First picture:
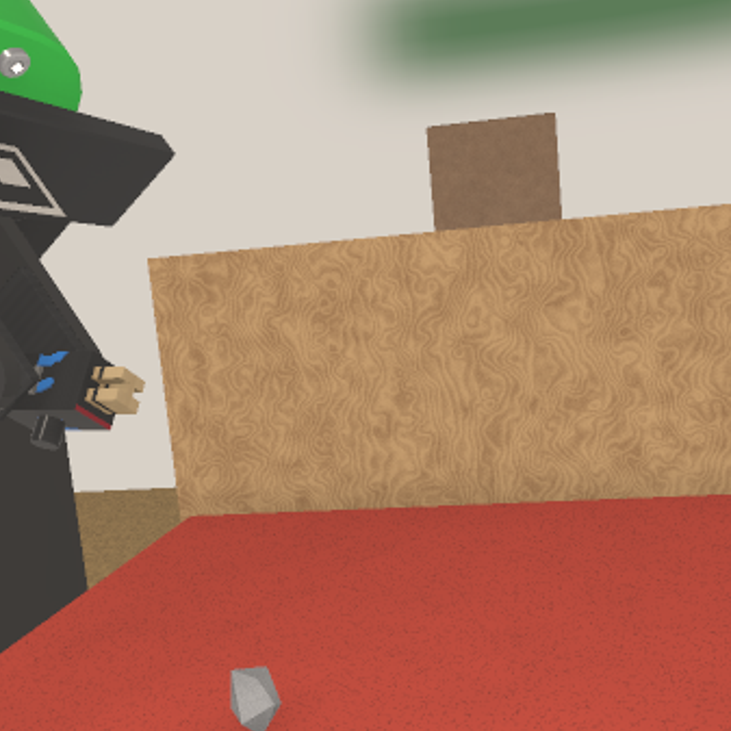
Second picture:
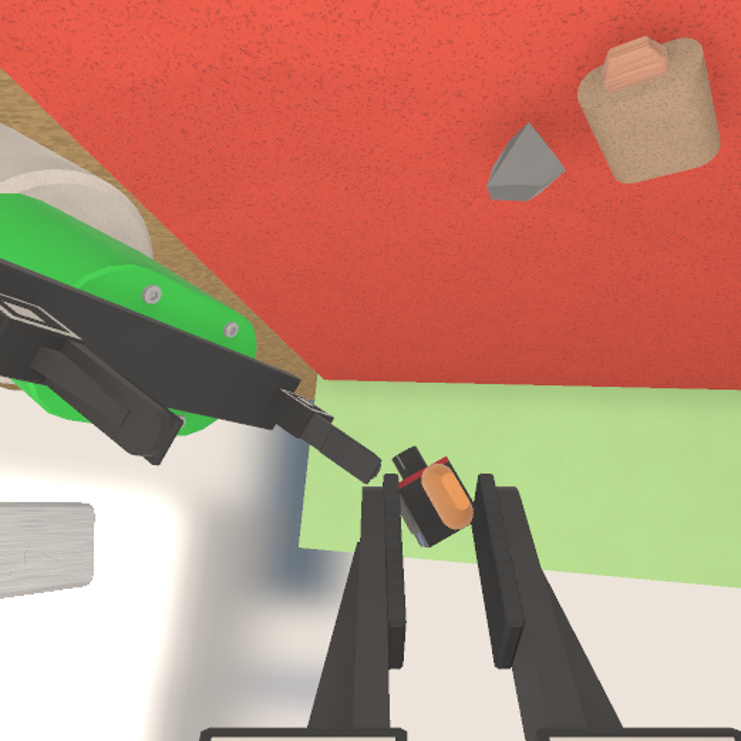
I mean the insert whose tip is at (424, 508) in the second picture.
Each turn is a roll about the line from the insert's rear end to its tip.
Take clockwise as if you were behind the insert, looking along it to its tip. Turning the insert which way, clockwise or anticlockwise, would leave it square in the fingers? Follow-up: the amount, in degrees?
29° clockwise
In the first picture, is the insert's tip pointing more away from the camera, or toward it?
toward
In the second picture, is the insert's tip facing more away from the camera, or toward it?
away
